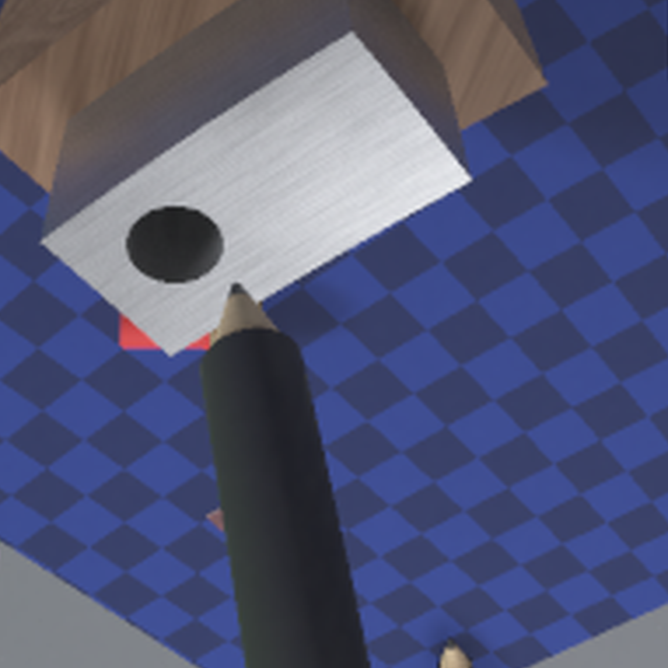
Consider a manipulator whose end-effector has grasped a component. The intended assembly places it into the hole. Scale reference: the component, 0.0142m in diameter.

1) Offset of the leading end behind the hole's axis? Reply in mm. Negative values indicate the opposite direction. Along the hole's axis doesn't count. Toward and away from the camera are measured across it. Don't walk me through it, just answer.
-12.1

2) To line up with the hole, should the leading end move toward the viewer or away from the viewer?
Away

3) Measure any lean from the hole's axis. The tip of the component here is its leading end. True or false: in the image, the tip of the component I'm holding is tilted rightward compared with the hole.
False

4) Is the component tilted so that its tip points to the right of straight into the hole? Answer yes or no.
no

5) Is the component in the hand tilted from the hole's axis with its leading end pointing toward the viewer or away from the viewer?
Toward

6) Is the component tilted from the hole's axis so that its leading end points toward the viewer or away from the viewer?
Toward

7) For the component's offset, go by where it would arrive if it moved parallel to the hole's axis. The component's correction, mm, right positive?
-9.7 mm

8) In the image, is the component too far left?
No

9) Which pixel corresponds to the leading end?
(236, 285)

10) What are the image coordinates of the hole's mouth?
(174, 245)

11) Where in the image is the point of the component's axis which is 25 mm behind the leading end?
(258, 402)

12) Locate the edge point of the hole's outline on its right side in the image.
(223, 246)

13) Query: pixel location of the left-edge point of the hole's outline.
(126, 244)

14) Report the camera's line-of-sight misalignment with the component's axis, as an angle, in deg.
40

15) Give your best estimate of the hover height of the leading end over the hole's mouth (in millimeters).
28.4

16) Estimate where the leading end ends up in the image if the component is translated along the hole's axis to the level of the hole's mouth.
(237, 187)
